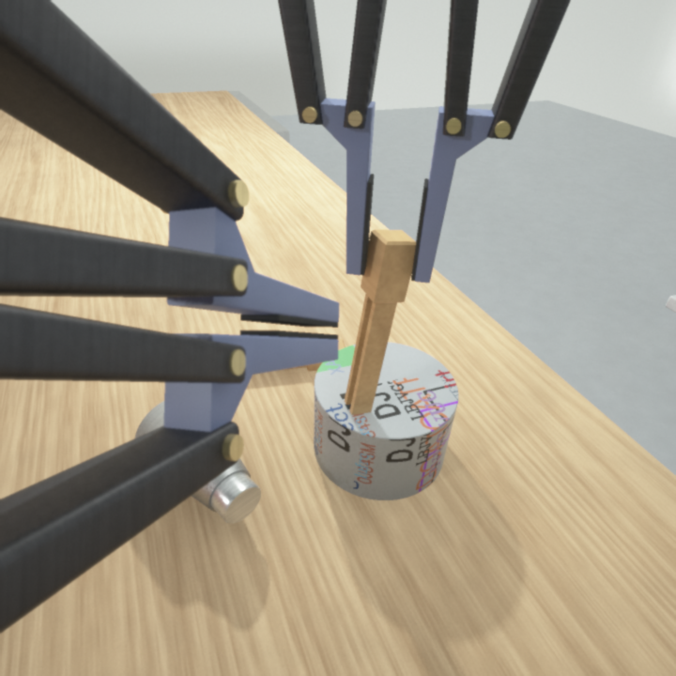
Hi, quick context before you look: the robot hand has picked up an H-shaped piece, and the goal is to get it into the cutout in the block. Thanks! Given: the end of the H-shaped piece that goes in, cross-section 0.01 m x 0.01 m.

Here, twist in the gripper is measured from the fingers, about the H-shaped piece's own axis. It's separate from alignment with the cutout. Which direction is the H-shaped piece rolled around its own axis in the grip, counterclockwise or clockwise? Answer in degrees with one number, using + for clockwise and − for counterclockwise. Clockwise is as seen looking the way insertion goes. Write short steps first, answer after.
Across its leading end, its midline runs from (347, 408) to (367, 405)
Square in the fingers, that would run from (347, 404) to (367, 409)
So it's rolled about 30° counterclockwise
Answer: -30
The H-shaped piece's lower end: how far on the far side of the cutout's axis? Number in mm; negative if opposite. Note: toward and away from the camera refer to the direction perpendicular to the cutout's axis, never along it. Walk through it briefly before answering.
Leading end at (357, 406), cutout at (354, 399)
Gap along the axis ≈ 1.0 mm
Pushed straight in, it lands at (357, 408)
Its miss has a component of 8.7 px closer to the camera
Scale that way ≈ 1.45 px/mm
Offset = 8.7 / 1.45 = 6.0 mm
Answer: -6.0
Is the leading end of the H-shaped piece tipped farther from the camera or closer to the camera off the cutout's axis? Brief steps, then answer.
Leading end at (357, 406)
50 mm back along its center line: (377, 316)
If it were straight, that would be at (364, 320)
The difference has a component of 6.1 px farther from the camera
At about 1.33 px/mm, that's 6.1 / 1.33 = 4.6 mm
Its rear end leans asin(4.6 / 50) = 5° that way, so its leading end points closer to the camera
Answer: Closer
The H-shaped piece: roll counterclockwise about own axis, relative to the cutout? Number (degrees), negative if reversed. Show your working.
Across its leading end, its midline runs from (347, 408) to (367, 405)
Matched to the cutout, that would run from (347, 408) to (367, 405)
So it's rolled about 0°
Answer: 0
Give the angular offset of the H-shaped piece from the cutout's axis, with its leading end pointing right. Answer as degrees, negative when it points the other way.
-6
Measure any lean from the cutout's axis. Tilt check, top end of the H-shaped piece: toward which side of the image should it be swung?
Left
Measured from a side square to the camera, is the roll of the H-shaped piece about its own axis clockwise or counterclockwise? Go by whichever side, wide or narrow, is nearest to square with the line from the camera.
Counterclockwise
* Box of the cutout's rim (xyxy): [340, 389, 368, 409]
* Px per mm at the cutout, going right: 2.1
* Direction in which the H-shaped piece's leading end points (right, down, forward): [-0.15, 0.84, 0.52]
